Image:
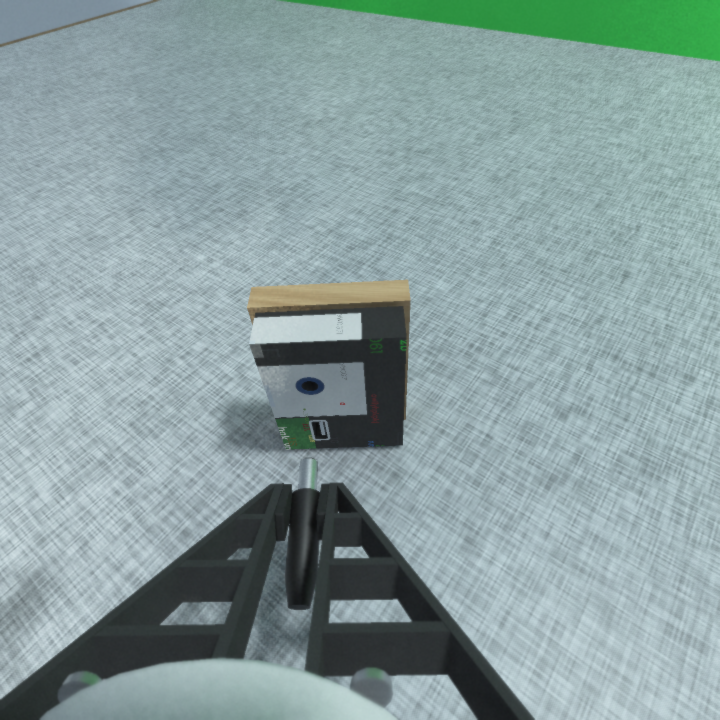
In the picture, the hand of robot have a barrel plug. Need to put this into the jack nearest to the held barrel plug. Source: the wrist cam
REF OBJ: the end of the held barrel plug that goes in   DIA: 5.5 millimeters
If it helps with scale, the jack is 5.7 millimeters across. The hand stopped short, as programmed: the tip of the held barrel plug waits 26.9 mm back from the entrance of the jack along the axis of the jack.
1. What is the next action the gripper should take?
Move the barrel plug 2 mm left and 2 mm toward the camera. Then push it straight in.

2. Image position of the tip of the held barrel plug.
(309, 460)

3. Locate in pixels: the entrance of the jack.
(309, 386)

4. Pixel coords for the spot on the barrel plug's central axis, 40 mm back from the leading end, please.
(299, 605)

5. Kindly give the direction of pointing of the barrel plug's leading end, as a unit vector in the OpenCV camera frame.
[-0.01, -0.76, 0.65]

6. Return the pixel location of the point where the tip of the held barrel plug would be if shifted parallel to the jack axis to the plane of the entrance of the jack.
(314, 389)
